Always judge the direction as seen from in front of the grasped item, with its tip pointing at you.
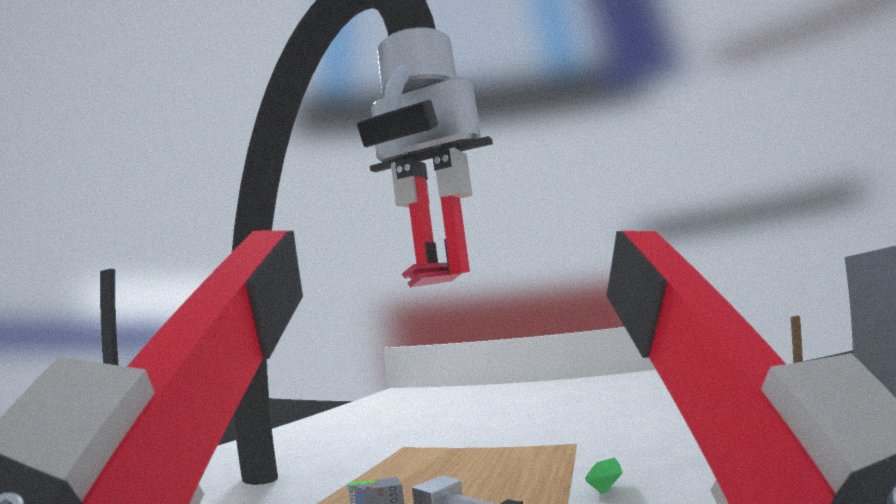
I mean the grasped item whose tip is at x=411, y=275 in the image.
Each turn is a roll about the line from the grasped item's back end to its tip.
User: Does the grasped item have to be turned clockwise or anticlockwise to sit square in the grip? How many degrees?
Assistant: 28 deg clockwise
